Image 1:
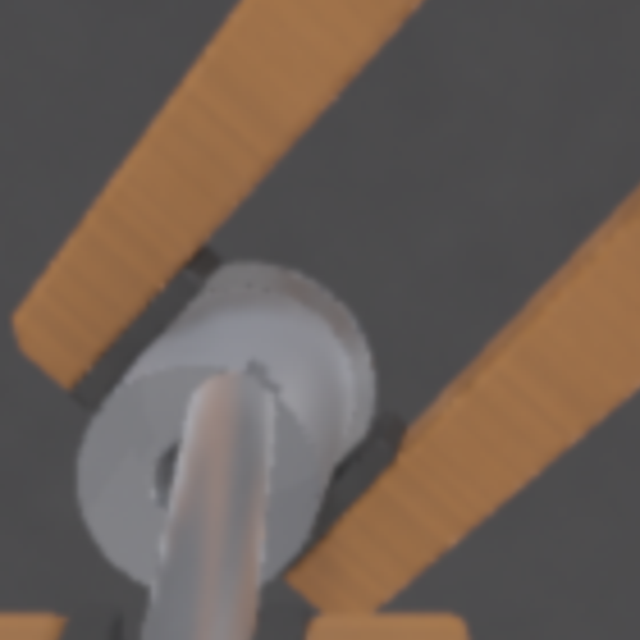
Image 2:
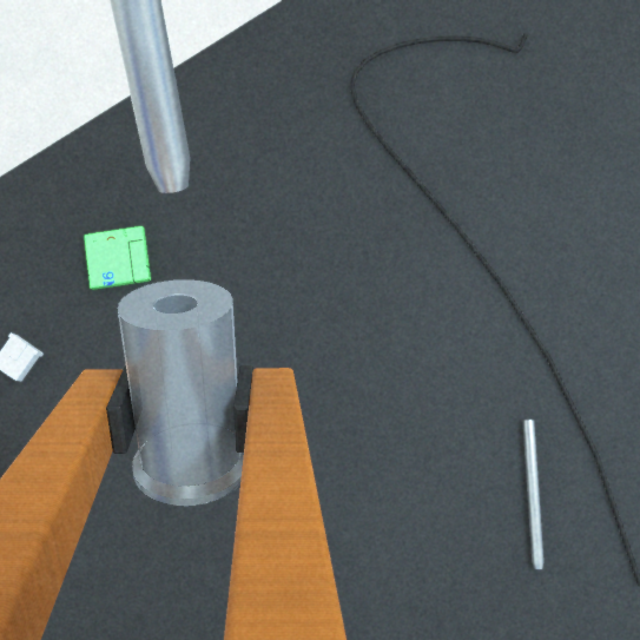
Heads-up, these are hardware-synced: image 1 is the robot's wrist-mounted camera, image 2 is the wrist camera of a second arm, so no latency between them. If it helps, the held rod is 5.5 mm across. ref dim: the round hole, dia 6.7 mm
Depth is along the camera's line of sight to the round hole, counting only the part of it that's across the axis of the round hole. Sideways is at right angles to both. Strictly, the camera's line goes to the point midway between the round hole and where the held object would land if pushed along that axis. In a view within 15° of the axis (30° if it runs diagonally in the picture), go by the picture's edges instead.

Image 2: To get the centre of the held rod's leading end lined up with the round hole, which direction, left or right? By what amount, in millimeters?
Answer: 1.2 mm left
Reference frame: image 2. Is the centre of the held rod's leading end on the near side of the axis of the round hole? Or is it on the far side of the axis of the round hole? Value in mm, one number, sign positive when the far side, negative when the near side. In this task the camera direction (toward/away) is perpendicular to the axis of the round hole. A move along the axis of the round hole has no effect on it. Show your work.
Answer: Image 2: leading end at (173,187), round hole at (175,303)
Image 1: leading end at (234,399), round hole at (198,483)
Let g be the gap along the axis, d the offset away from image 2's camera, and s the offset to the right in image 2
s ≈ 1.2 mm
In image 2 it looks 14.4 mm out along the axis: 0.9 g + 0.43 d = 14.4
In image 1 it looks -5.8 mm out along the axis: 0.3 g + 0.95 d - 0.05 s = -5.8
Solving: g = 22.2 mm, d = -13.1 mm
Answer: -13.1
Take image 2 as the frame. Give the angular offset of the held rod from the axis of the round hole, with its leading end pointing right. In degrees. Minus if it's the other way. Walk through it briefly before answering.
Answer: Leading end at (173,187)
20 mm back along its center line: (137,11)
If it were straight, that would be at (156,10)
The difference has a component of 18.4 px left
At about 9.18 px/mm, that's 18.4 / 9.18 = 2.0 mm
Its rear end leans asin(2.0 / 20) = 6° that way, so its leading end points right
Answer: 6
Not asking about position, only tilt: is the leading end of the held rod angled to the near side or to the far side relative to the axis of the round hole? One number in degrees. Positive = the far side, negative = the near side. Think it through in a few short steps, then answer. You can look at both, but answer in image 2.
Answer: If it were straight, the held rod would be seen about 73° from end-on
It's seen about 73° from end-on
Its rear end leans 73 - 73 = 0°
Answer: 0
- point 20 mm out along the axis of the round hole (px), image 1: (155,562)
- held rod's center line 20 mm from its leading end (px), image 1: (219,497)
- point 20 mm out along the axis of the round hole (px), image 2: (162,176)
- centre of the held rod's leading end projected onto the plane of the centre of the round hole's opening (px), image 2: (188,342)
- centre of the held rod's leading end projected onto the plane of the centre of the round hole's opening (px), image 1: (274,329)
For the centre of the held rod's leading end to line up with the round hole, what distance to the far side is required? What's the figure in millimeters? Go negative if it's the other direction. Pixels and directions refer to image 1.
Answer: 13.0
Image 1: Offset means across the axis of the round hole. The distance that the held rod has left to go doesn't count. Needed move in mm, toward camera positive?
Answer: -13.0 mm
